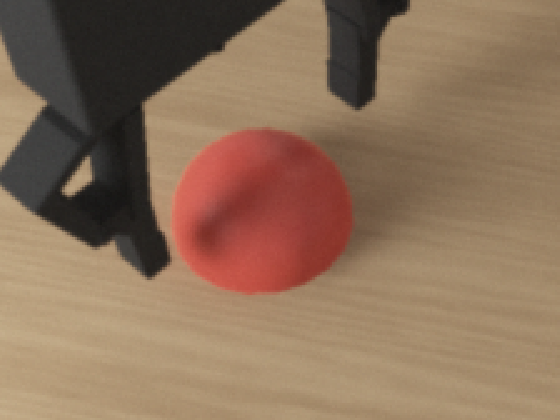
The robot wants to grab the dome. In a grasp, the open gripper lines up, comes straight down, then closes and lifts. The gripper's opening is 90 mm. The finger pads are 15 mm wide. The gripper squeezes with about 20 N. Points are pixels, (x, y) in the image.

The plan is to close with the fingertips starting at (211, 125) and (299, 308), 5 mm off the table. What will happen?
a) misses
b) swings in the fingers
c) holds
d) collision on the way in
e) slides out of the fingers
c
